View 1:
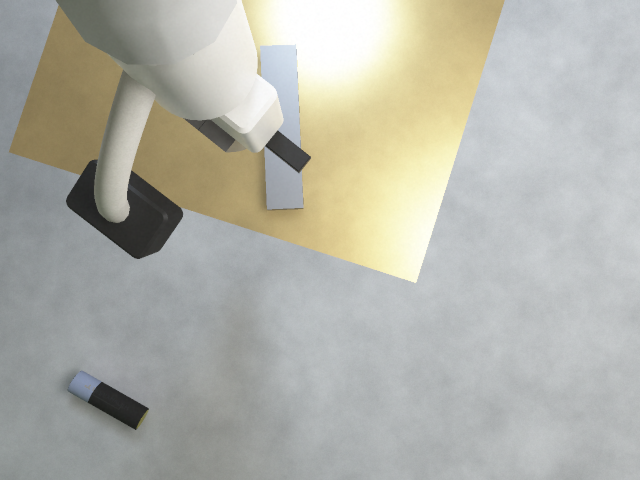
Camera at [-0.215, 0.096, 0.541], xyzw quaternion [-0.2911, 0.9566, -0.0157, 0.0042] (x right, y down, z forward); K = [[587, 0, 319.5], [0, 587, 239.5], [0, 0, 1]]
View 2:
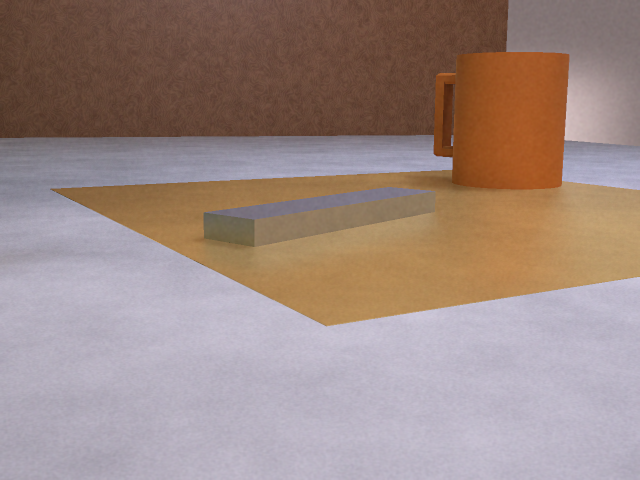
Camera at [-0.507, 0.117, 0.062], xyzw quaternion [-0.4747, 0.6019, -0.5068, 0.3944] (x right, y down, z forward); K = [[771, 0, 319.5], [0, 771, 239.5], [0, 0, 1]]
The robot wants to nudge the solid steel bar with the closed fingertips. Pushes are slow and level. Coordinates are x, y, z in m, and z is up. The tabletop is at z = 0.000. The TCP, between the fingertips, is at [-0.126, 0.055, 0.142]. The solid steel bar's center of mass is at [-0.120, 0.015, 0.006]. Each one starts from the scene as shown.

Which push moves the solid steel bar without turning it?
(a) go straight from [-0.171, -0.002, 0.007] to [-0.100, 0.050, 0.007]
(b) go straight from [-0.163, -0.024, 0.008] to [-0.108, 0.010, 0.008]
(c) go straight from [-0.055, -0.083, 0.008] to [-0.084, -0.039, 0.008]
(c)

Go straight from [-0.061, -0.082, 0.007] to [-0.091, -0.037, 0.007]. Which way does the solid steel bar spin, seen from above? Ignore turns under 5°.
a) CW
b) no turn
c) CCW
b

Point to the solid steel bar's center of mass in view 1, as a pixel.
[282, 127]
